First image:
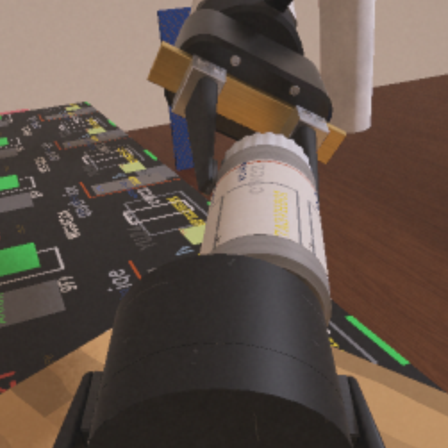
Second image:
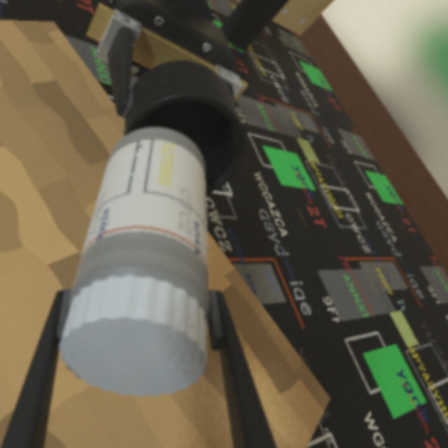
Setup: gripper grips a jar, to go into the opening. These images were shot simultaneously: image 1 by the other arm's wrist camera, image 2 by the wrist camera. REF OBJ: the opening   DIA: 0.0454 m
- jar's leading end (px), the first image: [259, 315]
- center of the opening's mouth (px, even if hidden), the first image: [219, 335]
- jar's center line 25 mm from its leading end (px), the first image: [261, 262]
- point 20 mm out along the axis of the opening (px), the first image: [219, 282]
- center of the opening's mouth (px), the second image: [184, 152]
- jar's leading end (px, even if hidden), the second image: [156, 167]
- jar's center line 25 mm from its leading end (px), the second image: [151, 207]
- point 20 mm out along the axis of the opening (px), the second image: [188, 179]
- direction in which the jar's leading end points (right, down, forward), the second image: [0.08, -0.65, 0.76]
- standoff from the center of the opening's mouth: 12.4 mm
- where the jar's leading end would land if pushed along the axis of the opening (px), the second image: [156, 151]
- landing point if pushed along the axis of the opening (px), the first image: [262, 349]

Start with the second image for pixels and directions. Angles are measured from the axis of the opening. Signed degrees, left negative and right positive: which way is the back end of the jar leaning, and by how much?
-6°

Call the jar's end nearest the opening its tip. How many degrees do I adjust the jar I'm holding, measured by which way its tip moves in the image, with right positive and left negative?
-6°

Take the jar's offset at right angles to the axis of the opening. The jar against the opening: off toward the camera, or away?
toward the camera

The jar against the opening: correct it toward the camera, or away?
away

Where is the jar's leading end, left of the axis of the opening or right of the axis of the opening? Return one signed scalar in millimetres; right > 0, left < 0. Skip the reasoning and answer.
-12.1

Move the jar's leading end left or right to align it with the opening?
right

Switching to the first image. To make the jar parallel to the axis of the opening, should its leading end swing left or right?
right

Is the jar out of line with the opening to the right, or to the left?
right
